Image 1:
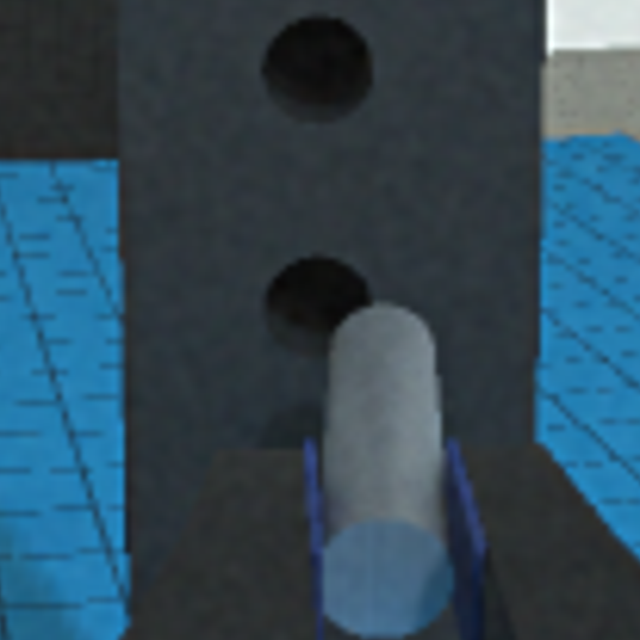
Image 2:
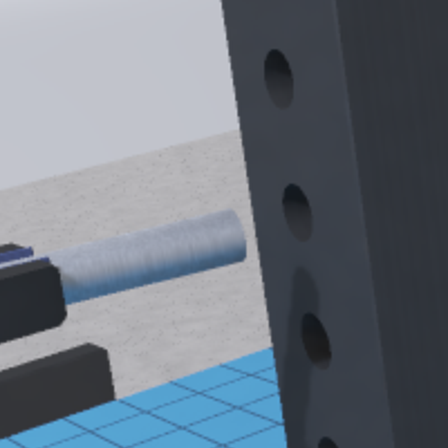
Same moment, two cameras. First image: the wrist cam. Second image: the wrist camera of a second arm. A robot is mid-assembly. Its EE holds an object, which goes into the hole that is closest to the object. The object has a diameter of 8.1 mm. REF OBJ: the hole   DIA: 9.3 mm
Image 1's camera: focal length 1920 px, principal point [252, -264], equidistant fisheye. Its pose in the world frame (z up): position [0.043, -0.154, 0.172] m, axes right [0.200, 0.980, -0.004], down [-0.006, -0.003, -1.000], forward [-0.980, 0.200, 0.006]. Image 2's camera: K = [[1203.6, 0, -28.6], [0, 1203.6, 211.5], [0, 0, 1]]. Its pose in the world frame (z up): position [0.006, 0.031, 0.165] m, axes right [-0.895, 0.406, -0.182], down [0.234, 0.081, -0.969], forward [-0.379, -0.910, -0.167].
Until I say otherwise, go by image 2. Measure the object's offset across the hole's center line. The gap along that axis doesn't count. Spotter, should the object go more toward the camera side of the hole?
No

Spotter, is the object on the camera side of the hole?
Yes

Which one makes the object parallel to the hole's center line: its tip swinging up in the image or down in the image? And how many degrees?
0°

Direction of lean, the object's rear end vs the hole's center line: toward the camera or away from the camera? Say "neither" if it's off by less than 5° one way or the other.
neither

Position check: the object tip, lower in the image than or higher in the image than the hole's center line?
lower

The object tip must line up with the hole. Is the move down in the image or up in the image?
up
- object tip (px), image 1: [382, 353]
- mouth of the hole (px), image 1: [318, 308]
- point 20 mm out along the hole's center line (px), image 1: [326, 384]
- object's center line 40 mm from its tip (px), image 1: [383, 576]
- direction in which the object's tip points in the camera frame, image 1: [0.06, -0.02, 1.00]
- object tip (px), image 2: [235, 235]
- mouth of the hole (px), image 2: [297, 212]
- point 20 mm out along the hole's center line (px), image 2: [176, 241]
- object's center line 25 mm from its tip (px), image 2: [73, 274]
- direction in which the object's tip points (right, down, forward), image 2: [0.97, -0.23, 0.12]
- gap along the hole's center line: 13 mm
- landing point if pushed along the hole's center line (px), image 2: [312, 216]
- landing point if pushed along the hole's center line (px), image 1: [372, 307]
